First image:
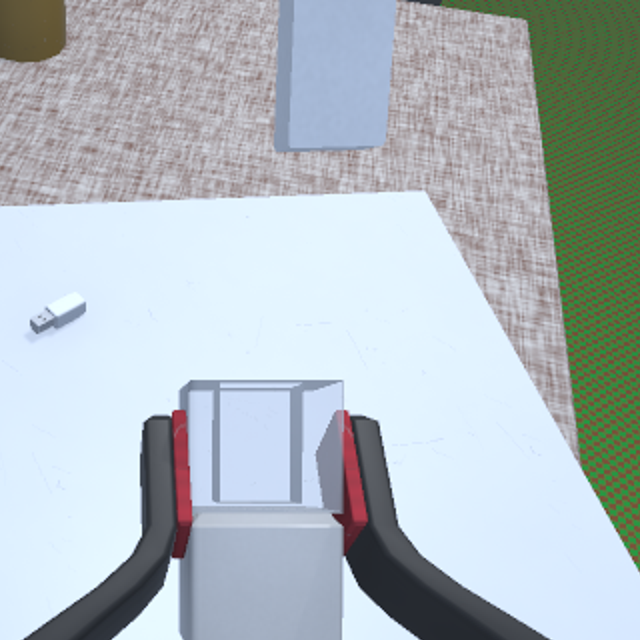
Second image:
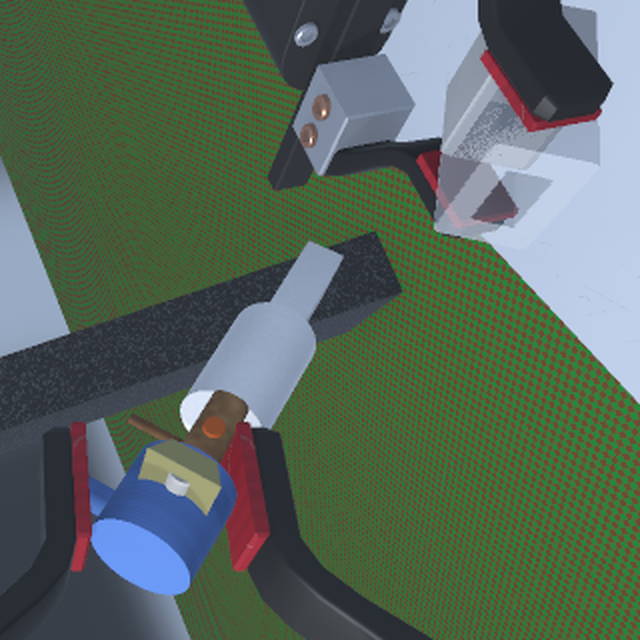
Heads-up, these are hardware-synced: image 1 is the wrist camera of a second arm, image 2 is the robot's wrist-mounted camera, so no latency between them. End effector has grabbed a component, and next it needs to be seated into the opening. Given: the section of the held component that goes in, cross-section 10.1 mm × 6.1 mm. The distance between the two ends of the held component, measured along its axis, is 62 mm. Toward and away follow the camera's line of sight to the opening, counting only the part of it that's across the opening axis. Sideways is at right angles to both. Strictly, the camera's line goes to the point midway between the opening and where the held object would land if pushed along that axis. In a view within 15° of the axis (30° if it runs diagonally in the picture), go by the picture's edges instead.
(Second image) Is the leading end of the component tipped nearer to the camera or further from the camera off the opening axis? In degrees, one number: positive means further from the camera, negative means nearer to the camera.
8

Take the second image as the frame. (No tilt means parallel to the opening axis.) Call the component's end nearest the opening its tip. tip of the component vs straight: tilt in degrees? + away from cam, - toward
+8°

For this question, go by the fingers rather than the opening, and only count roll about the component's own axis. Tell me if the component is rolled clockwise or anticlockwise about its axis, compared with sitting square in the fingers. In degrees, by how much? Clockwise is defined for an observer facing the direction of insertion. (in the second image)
1° anticlockwise
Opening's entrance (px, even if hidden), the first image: (256, 385)
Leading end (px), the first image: (327, 149)
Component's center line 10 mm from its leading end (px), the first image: (333, 44)
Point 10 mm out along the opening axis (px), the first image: (256, 316)
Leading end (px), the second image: (316, 268)
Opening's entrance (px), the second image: (510, 200)
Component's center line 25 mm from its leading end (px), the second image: (251, 374)
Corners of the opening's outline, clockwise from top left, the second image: (507, 170), (554, 180), (513, 227), (470, 218)
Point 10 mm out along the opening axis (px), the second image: (508, 244)
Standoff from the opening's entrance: 22.3 mm
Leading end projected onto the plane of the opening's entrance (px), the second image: (332, 170)
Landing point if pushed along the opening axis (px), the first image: (326, 358)
